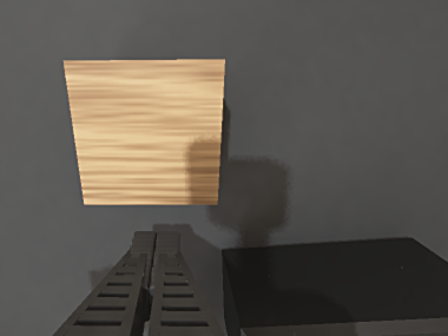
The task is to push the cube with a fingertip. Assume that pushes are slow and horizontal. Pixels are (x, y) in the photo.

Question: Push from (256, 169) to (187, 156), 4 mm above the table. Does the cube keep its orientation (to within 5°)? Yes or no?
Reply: No
